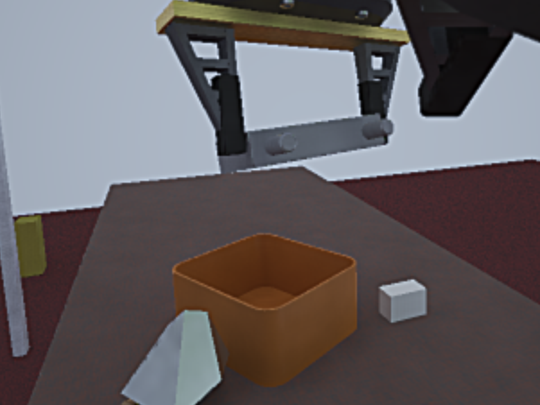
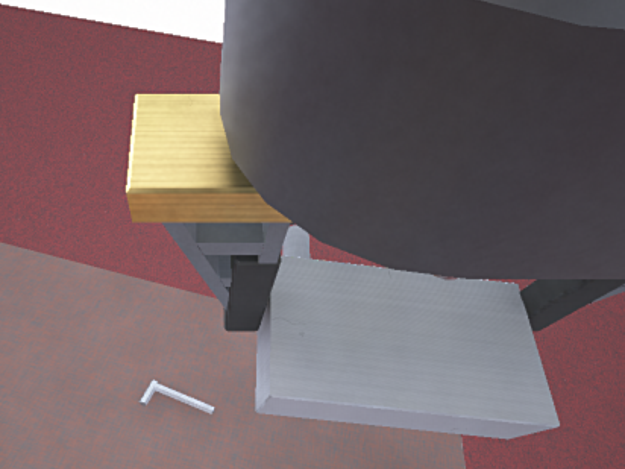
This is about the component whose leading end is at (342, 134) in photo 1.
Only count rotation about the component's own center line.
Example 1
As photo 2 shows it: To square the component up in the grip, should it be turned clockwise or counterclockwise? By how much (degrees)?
counterclockwise, 5°
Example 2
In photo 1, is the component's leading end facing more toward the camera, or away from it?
toward
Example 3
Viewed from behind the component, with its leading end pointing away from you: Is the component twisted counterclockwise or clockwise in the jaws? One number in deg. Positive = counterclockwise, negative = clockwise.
-5
